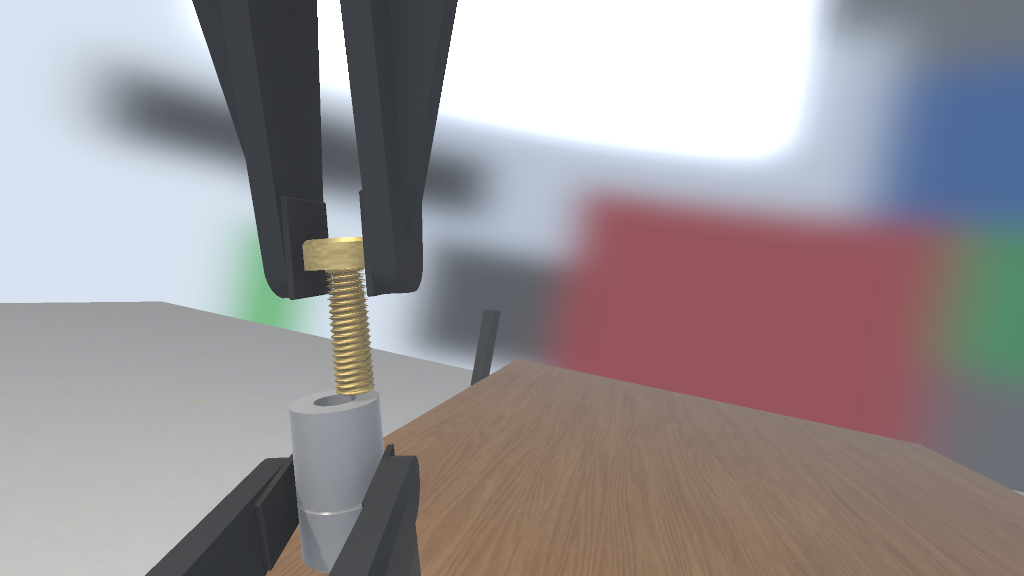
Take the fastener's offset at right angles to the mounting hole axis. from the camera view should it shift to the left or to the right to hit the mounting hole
to the left
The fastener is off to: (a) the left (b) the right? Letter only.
b
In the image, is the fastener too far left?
No
